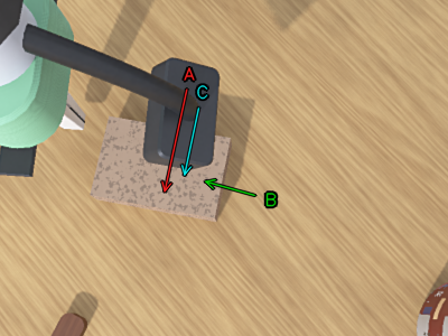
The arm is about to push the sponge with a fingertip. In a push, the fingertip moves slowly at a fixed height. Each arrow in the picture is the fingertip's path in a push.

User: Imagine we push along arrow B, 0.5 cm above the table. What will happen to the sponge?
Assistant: It slides along with almost no turn.
